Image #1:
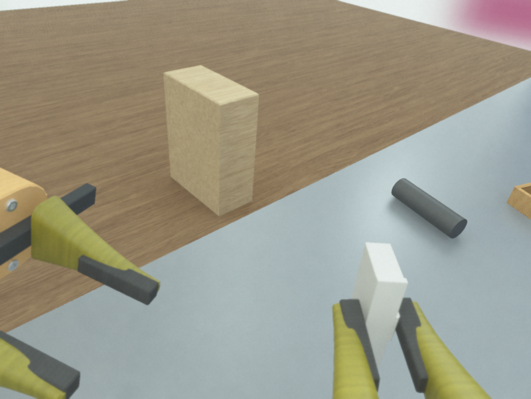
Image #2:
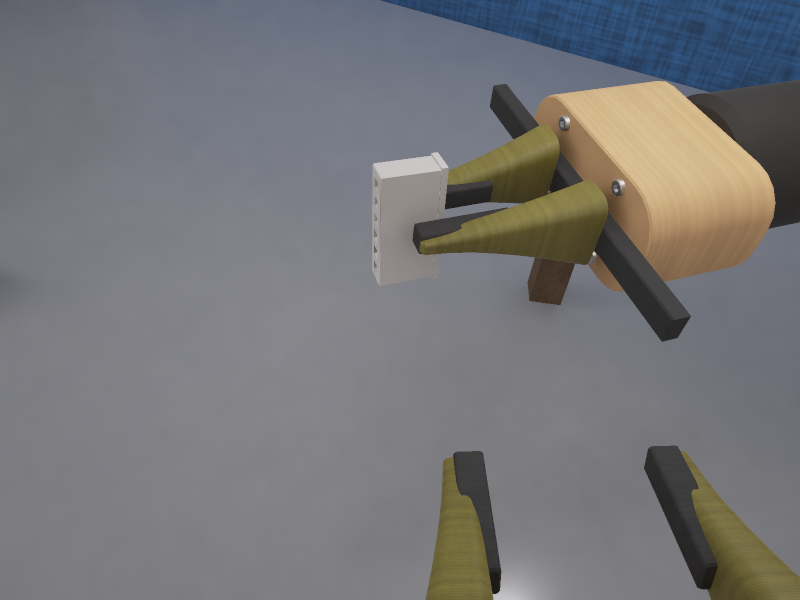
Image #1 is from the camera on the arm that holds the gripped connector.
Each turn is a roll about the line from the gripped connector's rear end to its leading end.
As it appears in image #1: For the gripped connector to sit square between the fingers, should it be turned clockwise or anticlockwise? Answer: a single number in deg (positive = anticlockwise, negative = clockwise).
+6.4
